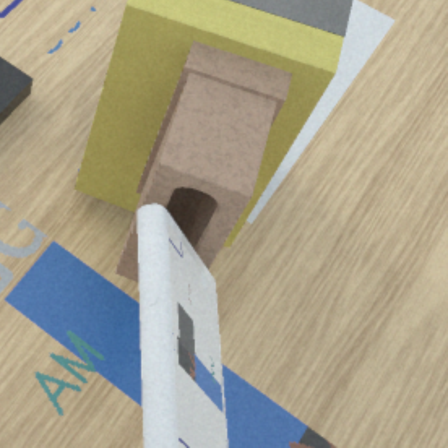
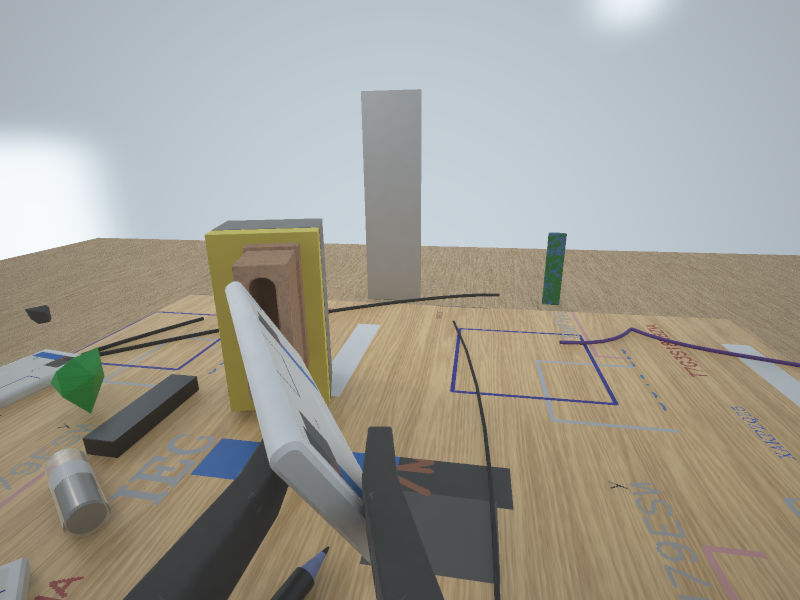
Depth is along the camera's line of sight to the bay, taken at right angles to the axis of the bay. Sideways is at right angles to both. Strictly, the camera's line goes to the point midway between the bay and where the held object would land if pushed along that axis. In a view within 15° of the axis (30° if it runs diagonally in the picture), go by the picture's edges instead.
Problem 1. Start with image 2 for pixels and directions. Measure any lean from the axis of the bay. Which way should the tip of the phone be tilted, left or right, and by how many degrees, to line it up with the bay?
Right, 16 degrees
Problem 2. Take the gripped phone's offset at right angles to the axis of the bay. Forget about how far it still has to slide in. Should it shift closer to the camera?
No
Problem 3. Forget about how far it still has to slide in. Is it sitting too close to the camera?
Yes
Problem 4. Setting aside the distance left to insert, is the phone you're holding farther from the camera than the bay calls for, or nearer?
Nearer
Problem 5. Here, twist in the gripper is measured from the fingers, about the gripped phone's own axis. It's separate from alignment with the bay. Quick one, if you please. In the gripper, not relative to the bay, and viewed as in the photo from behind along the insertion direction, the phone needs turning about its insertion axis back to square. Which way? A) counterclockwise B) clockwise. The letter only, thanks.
B
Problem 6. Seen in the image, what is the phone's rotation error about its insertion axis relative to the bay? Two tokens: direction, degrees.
anticlockwise 29
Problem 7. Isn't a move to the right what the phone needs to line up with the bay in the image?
Yes
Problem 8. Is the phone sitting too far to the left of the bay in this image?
Yes
